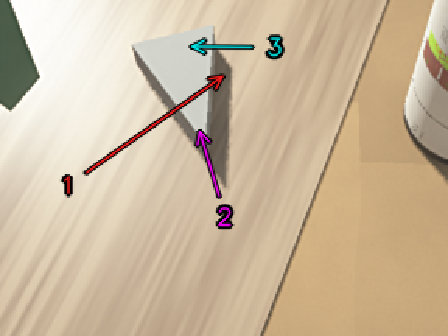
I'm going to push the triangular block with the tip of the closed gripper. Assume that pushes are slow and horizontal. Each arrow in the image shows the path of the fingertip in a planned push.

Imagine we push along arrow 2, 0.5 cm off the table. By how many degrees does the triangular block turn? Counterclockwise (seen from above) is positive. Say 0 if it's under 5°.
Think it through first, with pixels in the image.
The push goes from (219, 196) to (199, 131).
In the image, it goes mostly up.
The center of mass is at (184, 78). Projected to the push's height, it's at (185, 82).
The push's line passes through the center of mass.
Pushing up, through the center of mass, slides it with almost no turn.
Answer: 0
